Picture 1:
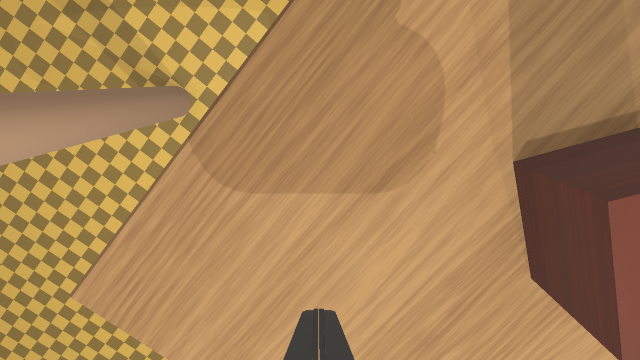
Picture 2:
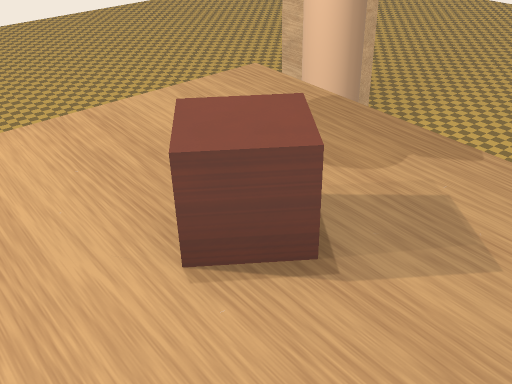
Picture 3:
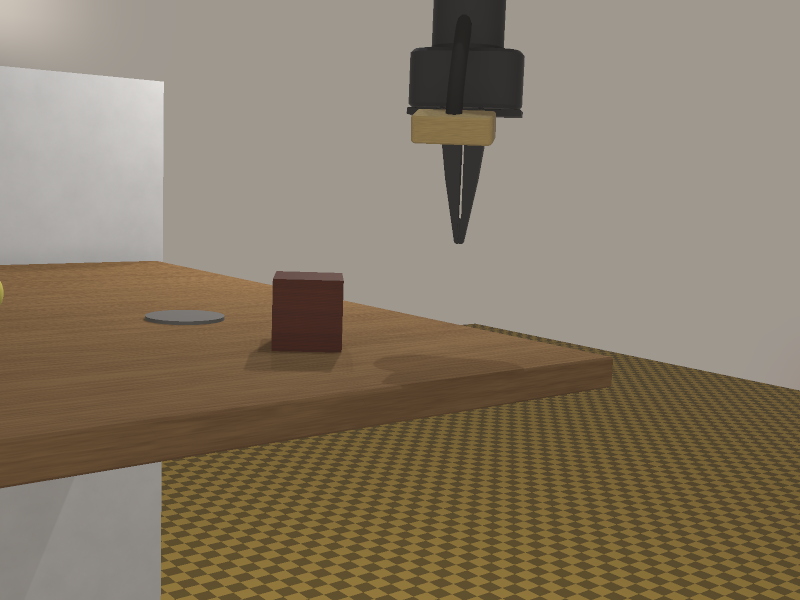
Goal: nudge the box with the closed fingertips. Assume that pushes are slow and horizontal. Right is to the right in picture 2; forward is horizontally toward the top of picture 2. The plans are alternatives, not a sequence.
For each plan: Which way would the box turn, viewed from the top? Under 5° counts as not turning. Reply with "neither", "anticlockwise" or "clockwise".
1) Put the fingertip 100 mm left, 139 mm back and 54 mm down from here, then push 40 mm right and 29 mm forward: clockwise
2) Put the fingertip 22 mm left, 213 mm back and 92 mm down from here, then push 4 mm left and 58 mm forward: anticlockwise
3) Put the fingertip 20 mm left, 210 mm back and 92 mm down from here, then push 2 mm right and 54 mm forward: anticlockwise
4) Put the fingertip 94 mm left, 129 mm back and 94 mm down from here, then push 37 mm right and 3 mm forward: clockwise
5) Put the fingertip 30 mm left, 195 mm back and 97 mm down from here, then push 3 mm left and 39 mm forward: neither
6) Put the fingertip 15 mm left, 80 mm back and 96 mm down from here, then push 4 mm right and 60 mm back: clockwise
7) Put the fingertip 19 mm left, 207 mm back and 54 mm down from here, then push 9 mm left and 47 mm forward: neither
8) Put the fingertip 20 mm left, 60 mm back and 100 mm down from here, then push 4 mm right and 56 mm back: clockwise
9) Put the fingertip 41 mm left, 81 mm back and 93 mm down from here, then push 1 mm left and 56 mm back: anticlockwise
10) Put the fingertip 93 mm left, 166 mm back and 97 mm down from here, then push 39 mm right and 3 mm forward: anticlockwise
